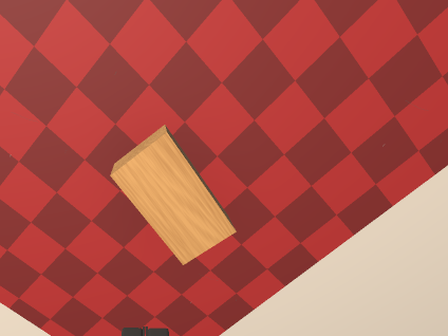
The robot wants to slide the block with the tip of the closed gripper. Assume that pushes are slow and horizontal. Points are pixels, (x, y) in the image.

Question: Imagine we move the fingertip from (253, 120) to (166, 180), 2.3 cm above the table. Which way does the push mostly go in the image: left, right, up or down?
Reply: left

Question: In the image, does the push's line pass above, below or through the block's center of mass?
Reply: Above it

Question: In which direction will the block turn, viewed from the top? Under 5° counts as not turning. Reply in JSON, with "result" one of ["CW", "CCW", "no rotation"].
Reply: {"result": "CCW"}
